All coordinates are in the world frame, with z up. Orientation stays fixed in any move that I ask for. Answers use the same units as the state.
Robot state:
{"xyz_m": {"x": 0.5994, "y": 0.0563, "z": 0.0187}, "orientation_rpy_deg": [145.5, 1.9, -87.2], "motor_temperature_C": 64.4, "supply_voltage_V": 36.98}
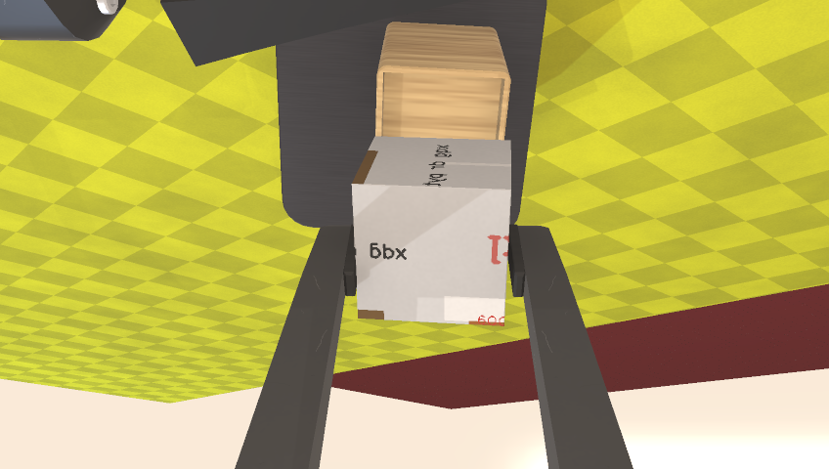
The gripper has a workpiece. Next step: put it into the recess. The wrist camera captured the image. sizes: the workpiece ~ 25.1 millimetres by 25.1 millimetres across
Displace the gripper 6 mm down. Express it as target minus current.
{"x": 0.0000, "y": 0.0000, "z": -0.0060}
